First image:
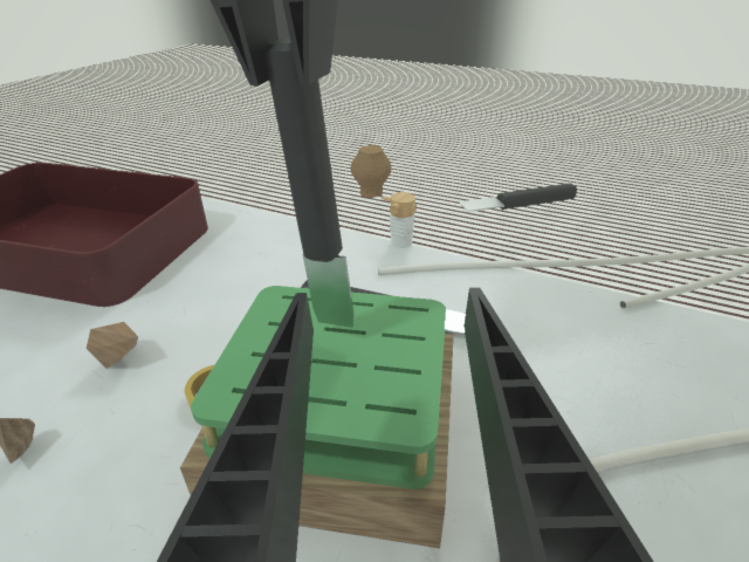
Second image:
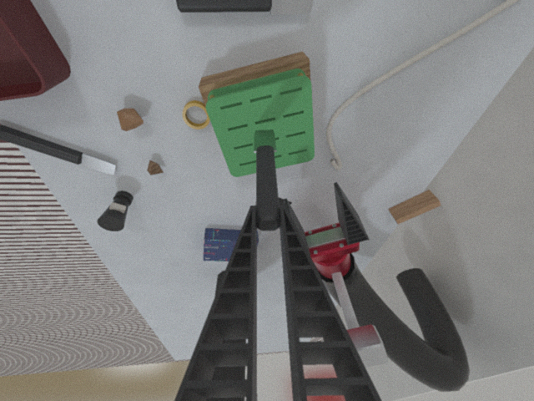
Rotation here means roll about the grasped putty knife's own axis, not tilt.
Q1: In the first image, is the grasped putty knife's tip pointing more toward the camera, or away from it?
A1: away
